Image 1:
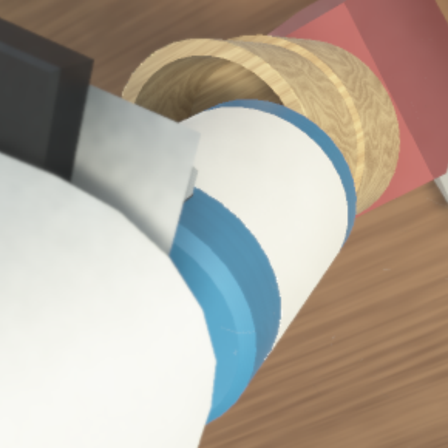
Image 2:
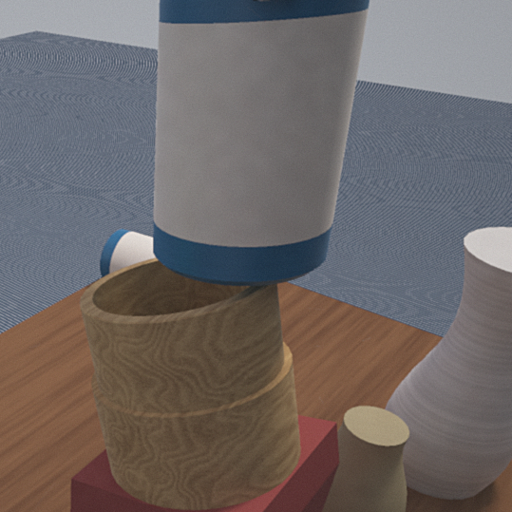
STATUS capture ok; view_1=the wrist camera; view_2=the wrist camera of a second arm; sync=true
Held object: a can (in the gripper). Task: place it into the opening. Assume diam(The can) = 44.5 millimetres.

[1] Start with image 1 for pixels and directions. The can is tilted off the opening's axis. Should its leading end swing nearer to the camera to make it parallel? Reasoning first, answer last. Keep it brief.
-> Leading end at [267, 189]
30 mm back along its center line: [218, 233]
If it were straight, that would be at [196, 211]
The difference has a component of 11.5 px nearer to the camera
At about 4.29 px/mm, that's 11.5 / 4.29 = 2.7 mm
Its tail end leans asin(2.7 / 30) = 5° that way, so its leading end points further from the camera
So: yes
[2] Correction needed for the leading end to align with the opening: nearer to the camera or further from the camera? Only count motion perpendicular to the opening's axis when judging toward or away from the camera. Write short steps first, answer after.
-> Image 1: leading end at [267, 189], opening at [214, 152]
Image 2: leading end at [236, 255], opening at [173, 282]
Let g be the gap along the axis, d the offset away from image 1's camera, and s the offset downward in image 1
s ≈ 11.7 mm
In image 1 it looks -9.2 mm out along the axis: 0.53 g + 0.84 d - 0.04 s = -9.2
In image 2 it looks 3.9 mm out along the axis: 0.94 g - 0.22 d - 0.25 s = 3.9
Solving: g = 4.2 mm, d = -13.0 mm
So: further
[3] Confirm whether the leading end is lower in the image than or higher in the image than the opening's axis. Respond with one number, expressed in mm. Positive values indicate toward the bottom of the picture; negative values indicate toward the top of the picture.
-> 11.7
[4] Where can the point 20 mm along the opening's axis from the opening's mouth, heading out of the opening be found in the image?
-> [164, 161]
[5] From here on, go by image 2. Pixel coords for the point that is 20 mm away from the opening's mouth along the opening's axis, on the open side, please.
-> [161, 212]
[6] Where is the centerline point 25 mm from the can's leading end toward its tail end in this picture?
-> [245, 161]
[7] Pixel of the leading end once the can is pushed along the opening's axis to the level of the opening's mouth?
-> [238, 270]
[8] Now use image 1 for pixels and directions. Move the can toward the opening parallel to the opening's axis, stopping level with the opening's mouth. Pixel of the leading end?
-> [276, 187]
